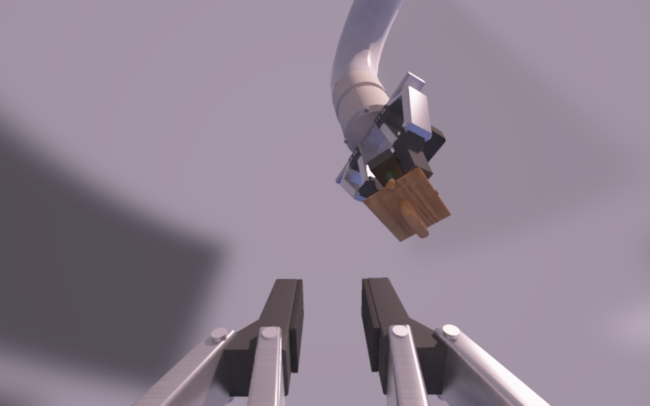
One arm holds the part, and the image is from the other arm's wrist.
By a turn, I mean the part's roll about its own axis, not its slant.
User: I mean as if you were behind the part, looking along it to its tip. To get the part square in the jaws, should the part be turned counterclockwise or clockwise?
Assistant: clockwise

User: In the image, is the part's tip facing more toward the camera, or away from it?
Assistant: toward
